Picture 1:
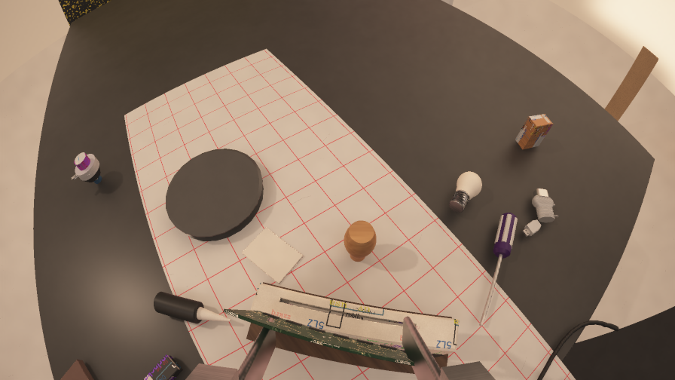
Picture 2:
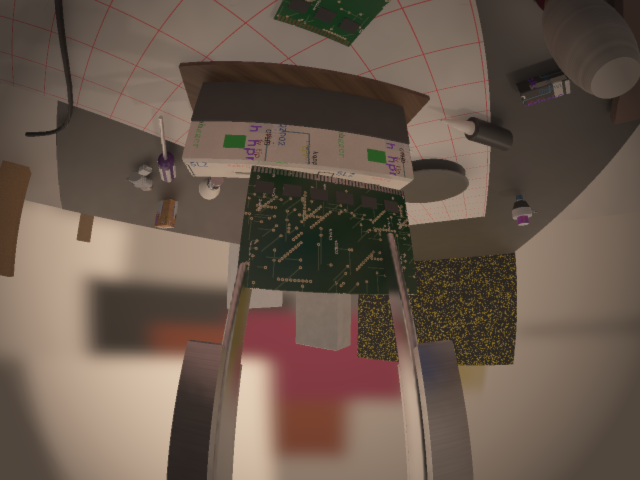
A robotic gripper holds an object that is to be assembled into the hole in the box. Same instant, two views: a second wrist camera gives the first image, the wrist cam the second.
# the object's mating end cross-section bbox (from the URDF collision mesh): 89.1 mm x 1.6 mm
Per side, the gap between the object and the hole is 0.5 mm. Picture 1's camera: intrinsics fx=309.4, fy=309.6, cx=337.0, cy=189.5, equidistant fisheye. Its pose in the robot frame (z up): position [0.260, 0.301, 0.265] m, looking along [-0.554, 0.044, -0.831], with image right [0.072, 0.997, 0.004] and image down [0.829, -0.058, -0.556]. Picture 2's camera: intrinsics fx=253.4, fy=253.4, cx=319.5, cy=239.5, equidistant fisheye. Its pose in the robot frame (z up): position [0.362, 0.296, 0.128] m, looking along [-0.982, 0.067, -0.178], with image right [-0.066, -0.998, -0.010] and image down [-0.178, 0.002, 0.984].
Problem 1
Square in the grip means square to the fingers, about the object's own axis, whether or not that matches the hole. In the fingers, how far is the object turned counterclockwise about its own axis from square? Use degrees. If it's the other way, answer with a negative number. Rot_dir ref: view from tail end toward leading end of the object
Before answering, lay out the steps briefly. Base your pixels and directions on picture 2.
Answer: Across its leading end, its midline runs from [255, 166] to [399, 190]
Square in the fingers, that would run from [257, 178] to [407, 180]
So it's rolled about 16° clockwise
So: -16

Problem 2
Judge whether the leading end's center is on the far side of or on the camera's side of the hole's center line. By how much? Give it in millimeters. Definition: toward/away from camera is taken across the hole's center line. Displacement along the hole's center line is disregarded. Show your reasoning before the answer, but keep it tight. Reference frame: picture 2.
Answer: Leading end at [333, 177], hole at [310, 178]
Gap along the axis ≈ 5.3 mm
Pushed straight in, it lands at [333, 169]
Its miss has a component of 9.1 px towards the camera
Scale that way ≈ 0.73 px/mm
Offset = 9.1 / 0.73 = 12.5 mm
So: 12.5 mm to the camera's side

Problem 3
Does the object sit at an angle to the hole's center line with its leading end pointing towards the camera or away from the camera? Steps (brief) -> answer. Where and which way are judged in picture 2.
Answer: If it were straight, the object would be seen about 66° from end-on
It's seen about 54° from end-on
Its tail end leans 66 - 54 = 12° towards the camera, so its leading end points away from the camera
So: Away

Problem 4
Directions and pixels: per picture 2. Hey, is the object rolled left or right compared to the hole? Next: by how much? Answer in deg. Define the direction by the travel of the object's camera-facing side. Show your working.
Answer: Across its leading end, its midline runs from [255, 166] to [399, 190]
Matched to the hole, that would run from [255, 169] to [401, 188]
So it's rolled about 3° right
So: 3° right
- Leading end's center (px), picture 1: [326, 332]
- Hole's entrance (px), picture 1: [347, 314]
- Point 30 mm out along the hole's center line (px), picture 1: [349, 304]
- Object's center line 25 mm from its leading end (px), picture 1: [324, 336]
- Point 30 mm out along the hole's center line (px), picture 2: [309, 226]
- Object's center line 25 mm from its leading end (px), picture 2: [334, 218]
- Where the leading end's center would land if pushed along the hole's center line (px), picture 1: [327, 333]

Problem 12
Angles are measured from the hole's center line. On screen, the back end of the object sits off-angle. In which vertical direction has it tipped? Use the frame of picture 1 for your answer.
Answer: Down

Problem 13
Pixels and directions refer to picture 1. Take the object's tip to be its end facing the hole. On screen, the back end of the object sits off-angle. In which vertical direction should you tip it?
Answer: Up
